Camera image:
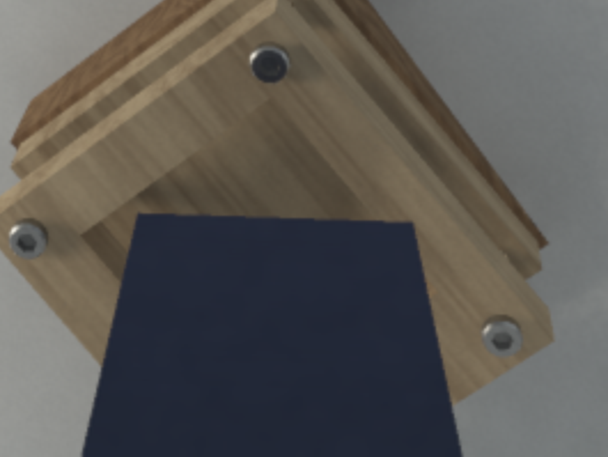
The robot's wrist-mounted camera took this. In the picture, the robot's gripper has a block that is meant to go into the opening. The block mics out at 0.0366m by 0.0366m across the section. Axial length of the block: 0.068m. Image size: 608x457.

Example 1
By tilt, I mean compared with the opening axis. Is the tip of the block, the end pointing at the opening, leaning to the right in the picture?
No
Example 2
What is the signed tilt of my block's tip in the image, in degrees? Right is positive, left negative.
-3°
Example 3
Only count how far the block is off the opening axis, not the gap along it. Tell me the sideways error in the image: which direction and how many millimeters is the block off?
Right, 4.0 mm
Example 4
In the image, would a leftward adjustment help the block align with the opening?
Yes
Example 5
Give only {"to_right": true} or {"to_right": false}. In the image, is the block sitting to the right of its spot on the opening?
{"to_right": true}
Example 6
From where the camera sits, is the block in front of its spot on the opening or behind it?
in front
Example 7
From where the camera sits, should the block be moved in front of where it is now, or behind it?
behind
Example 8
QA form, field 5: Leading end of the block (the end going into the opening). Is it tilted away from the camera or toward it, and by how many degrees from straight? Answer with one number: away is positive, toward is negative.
10°
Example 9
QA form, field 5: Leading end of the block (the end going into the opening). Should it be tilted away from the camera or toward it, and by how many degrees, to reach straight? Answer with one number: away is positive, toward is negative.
-10°
